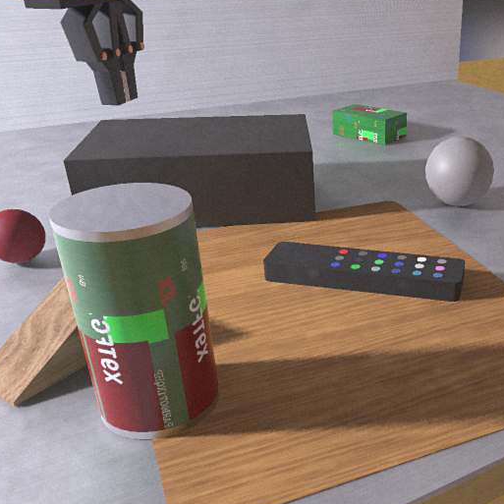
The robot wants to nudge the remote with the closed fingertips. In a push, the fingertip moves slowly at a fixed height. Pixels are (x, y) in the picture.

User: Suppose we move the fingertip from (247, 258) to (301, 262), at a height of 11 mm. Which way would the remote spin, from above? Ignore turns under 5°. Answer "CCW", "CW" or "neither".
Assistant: neither

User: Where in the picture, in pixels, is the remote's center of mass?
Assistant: (364, 270)
